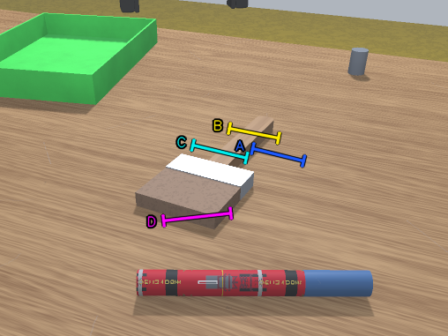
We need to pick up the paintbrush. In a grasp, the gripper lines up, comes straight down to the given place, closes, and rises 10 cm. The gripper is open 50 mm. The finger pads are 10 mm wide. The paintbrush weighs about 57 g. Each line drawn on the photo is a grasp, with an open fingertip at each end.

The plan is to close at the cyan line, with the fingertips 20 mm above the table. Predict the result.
The fingers miss it, and close on air.
